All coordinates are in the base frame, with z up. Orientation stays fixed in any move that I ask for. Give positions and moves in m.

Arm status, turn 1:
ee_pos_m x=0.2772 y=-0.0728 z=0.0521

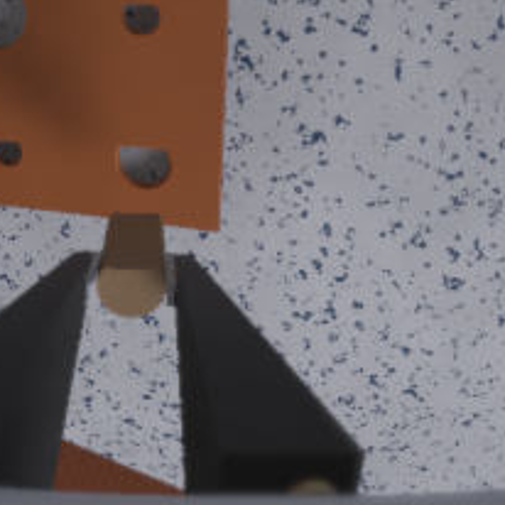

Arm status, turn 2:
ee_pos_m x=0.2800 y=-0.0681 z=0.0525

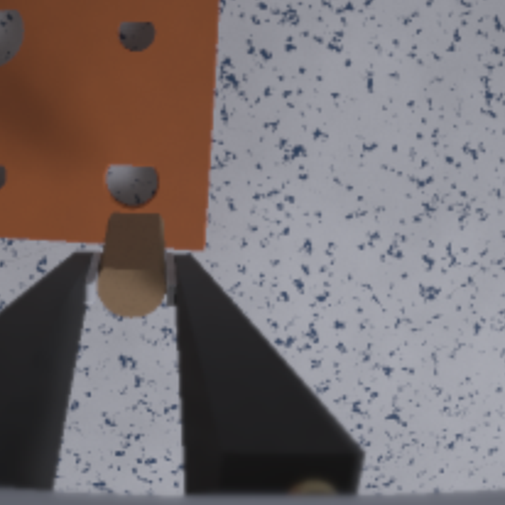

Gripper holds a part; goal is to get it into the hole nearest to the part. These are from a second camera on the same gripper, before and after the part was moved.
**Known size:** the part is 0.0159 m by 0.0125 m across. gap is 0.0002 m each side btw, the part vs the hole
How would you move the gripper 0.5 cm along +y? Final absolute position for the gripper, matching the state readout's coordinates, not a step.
x=0.2800 y=-0.0631 z=0.0525
